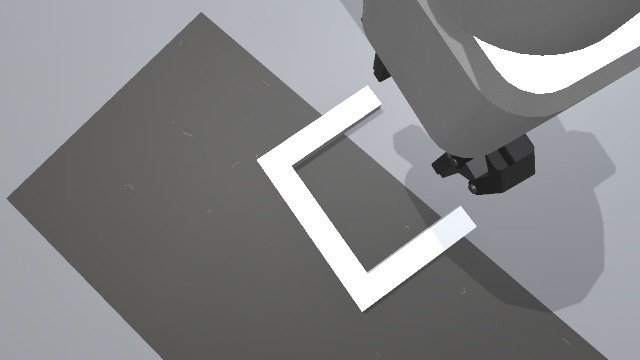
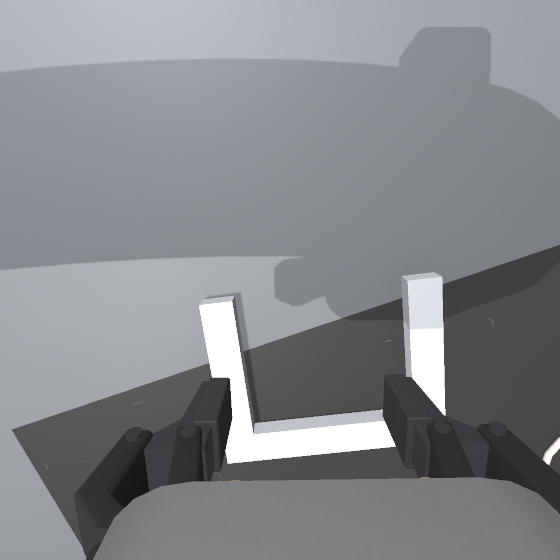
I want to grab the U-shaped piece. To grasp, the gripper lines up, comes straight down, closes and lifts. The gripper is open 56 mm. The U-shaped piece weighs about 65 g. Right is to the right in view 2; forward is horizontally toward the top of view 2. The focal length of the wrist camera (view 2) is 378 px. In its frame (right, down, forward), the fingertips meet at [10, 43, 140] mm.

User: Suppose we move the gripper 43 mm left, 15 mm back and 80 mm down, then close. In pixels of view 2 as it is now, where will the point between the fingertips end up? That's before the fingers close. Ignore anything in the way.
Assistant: [224, 346]

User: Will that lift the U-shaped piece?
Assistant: No.

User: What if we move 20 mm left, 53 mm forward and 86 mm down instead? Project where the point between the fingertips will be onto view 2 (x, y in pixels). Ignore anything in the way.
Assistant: [262, 229]

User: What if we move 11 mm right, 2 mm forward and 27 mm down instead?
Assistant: [328, 359]

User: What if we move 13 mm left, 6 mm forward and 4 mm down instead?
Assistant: [271, 378]

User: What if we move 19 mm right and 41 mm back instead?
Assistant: [353, 489]
